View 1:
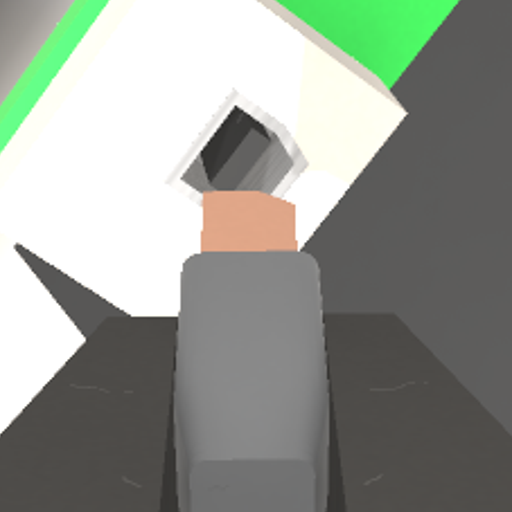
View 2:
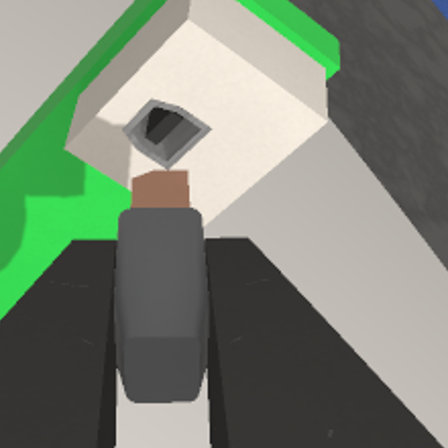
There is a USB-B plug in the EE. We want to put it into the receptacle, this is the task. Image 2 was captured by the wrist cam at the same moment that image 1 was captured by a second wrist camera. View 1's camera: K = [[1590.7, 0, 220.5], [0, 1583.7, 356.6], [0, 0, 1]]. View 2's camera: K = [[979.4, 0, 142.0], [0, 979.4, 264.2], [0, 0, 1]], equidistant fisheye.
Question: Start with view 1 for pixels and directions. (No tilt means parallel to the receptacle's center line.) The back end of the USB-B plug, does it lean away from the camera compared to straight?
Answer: Yes
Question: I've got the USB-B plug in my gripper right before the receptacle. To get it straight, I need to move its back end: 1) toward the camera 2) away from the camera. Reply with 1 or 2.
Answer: 1
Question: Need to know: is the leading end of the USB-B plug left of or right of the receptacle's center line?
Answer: left
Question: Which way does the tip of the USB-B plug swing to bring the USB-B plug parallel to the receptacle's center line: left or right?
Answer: left
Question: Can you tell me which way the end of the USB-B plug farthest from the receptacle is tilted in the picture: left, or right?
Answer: Left
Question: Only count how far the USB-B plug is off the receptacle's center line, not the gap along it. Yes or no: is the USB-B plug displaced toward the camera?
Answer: No
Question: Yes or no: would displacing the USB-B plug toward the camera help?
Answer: Yes
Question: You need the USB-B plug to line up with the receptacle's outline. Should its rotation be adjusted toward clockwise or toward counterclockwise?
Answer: It should be adjusted toward clockwise.
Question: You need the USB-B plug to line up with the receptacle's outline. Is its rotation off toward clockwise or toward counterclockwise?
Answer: It's off toward counterclockwise.
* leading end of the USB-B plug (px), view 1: (249, 232)
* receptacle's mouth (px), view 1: (241, 165)
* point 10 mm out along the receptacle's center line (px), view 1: (254, 200)
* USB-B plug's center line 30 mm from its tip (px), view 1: (252, 464)
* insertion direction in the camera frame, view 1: [-0.10, -0.40, 0.91]
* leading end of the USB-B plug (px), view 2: (160, 195)
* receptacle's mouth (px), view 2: (163, 132)
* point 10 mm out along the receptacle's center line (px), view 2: (156, 177)
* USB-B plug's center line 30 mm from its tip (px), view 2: (161, 339)
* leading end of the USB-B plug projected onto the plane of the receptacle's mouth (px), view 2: (170, 126)
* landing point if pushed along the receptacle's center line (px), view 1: (229, 178)
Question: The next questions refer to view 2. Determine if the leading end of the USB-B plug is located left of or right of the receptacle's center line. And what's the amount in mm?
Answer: right, 1 mm
